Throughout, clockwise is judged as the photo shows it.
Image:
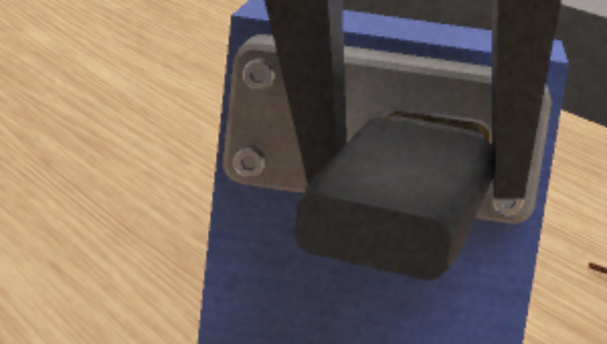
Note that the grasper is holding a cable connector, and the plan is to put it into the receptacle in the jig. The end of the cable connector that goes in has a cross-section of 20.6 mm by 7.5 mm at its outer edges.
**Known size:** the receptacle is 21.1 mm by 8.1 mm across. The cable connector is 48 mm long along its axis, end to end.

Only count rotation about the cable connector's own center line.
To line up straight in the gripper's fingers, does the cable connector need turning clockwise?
No
